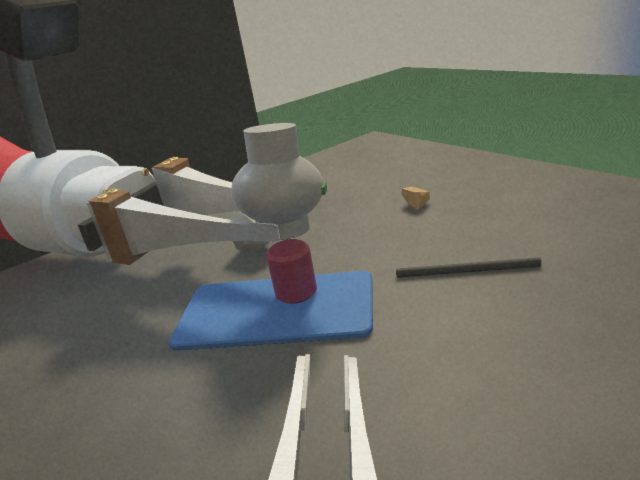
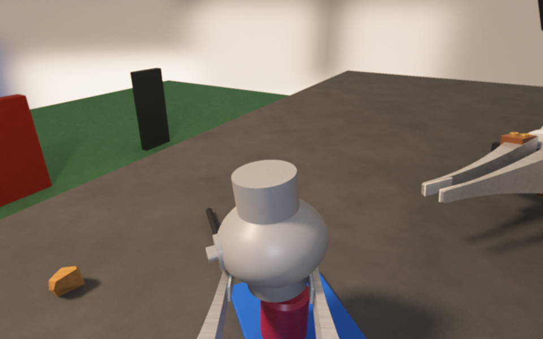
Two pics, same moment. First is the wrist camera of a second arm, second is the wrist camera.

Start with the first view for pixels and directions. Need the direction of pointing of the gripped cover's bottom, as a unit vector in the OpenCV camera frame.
[0.10, 0.93, 0.35]
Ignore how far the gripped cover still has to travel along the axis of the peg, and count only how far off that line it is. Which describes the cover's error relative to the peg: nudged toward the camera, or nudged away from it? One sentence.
It's nudged away from the camera.
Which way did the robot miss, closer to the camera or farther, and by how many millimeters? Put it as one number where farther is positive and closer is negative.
+4.9 mm
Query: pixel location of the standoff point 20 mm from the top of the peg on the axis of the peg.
x=280, y=214
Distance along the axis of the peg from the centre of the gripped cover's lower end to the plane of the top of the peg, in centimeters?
0.82 cm
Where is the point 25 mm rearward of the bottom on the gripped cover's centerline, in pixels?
x=277, y=187
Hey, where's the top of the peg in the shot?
x=287, y=247
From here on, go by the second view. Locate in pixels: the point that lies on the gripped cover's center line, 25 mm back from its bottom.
x=271, y=236
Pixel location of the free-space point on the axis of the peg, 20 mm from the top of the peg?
x=286, y=256
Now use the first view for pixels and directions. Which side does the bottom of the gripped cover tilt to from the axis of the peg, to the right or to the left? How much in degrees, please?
4° left
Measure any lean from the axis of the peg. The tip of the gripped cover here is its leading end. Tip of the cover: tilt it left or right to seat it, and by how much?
Right by 4°
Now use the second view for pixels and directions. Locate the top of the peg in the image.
x=285, y=288
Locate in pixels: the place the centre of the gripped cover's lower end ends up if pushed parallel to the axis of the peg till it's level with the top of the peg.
x=277, y=292
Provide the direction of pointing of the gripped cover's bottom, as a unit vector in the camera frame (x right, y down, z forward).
[0.11, 0.90, 0.42]
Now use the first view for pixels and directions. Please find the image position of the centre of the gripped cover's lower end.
x=283, y=230
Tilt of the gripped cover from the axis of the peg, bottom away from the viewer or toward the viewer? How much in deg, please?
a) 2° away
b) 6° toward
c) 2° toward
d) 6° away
b
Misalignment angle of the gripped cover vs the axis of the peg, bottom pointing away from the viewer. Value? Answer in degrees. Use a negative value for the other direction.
-6
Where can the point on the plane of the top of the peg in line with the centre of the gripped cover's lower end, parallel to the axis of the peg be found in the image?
x=286, y=243
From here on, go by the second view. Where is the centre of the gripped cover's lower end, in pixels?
x=277, y=279
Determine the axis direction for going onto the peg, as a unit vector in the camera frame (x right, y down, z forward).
[-0.01, 0.90, 0.43]
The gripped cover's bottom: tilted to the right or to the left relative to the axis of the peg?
Right
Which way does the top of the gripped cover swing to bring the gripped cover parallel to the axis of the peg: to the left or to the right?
Right
